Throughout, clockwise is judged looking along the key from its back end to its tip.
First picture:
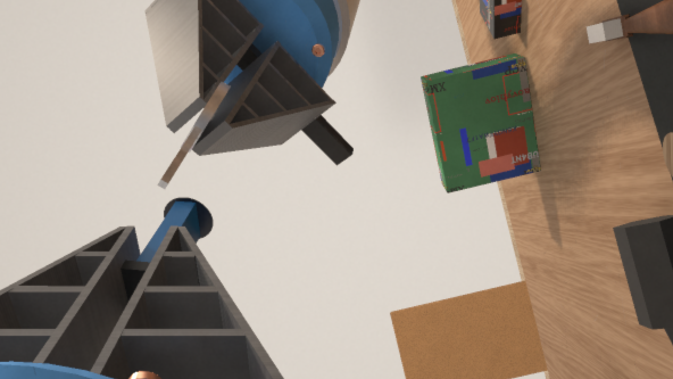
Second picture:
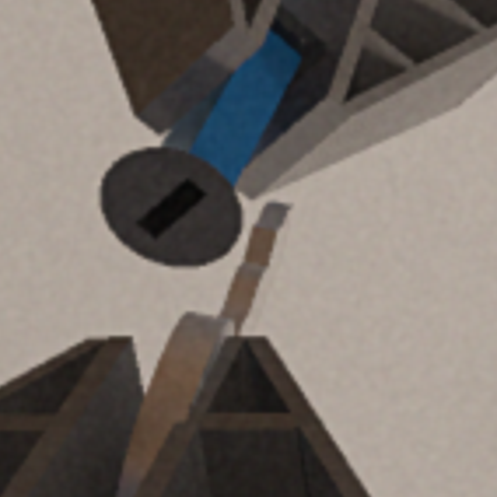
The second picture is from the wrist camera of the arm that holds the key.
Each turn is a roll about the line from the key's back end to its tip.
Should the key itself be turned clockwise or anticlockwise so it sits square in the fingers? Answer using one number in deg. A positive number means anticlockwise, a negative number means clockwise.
15
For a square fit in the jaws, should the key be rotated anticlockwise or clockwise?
anticlockwise
